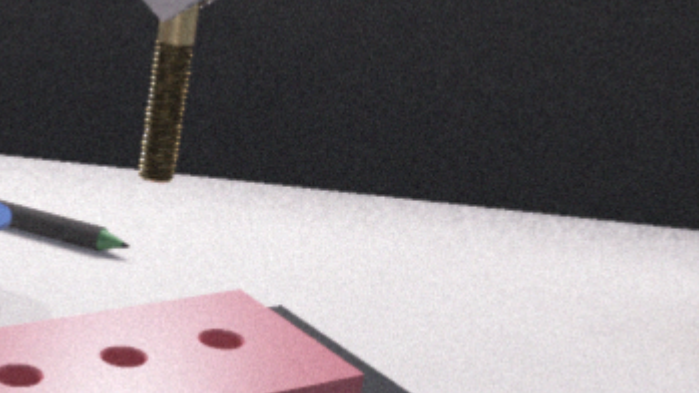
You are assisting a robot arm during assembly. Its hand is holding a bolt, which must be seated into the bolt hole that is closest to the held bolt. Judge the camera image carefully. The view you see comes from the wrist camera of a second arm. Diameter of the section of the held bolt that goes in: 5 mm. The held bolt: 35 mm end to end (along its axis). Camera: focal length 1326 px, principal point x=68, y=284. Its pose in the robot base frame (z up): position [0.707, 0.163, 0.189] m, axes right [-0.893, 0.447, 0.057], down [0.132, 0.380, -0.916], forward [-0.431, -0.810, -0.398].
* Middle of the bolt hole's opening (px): x=123, y=356
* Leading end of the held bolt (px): x=155, y=177
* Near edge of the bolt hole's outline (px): x=122, y=366
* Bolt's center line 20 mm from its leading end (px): x=176, y=30

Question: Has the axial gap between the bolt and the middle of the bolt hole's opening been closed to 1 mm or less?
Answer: No
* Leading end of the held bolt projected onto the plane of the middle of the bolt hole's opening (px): x=140, y=356
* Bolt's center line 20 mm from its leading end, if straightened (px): x=168, y=30
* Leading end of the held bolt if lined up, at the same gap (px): x=138, y=177

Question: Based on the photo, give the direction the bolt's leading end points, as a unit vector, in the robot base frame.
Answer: [0.06, 0.01, -1.00]

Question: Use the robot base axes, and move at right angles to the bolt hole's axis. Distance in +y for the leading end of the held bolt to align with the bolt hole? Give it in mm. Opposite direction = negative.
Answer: -0.9

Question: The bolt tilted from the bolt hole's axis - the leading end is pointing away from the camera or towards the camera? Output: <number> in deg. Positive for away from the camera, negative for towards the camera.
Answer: -2

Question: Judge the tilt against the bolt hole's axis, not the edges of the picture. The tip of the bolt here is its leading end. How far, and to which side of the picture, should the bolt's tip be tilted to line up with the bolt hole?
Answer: 3° to the right

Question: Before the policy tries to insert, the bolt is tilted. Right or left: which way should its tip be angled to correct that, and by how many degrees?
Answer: Right, 3 degrees

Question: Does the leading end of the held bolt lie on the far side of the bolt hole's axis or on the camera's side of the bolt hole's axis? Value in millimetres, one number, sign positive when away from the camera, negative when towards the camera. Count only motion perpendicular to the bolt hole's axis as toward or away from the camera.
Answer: 0.4

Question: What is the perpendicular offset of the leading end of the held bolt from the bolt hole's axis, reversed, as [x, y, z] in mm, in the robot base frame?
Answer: [2.2, -0.9, 0.0]

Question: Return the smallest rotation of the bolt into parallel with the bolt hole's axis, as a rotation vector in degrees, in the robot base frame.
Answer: [0, 4, 0]
